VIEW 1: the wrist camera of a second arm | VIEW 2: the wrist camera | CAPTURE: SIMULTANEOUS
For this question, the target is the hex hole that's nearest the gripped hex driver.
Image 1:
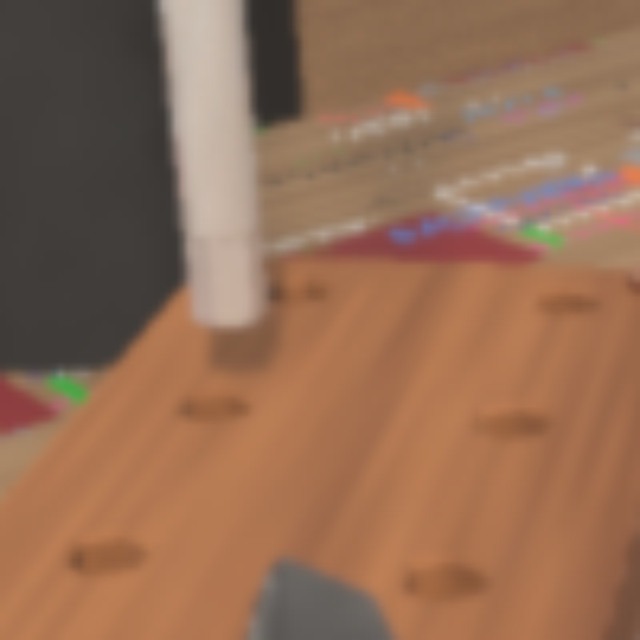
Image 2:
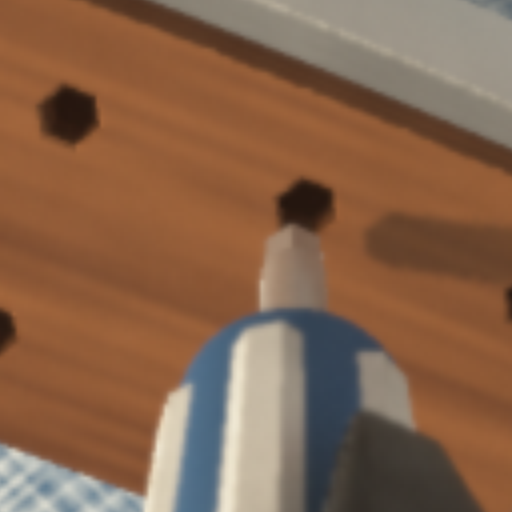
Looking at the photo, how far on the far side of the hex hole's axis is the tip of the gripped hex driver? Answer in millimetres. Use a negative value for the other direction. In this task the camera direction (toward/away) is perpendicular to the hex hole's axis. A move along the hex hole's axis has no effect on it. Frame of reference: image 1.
-2
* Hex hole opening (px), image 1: (214, 405)
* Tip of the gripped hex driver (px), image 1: (230, 318)
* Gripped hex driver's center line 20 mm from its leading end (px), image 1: (212, 127)
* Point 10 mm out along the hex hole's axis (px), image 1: (206, 316)
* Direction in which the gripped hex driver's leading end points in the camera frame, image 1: [0.07, 0.87, 0.50]
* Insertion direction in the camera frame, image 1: [0.07, 0.87, 0.50]
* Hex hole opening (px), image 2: (308, 209)
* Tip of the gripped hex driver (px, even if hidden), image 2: (294, 251)
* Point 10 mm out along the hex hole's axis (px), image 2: (308, 232)
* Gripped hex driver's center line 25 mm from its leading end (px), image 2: (293, 322)
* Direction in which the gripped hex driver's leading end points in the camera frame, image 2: [-0.02, -0.47, 0.88]
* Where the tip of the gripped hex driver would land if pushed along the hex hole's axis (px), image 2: (294, 227)
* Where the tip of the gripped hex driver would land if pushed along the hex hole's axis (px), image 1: (239, 409)
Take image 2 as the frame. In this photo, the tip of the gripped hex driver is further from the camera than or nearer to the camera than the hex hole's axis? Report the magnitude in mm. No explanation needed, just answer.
2 mm further
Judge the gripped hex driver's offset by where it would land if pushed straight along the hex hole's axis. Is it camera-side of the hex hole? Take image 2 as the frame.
No.
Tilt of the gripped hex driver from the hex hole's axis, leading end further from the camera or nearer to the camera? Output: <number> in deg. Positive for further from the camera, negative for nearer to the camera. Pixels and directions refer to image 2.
0
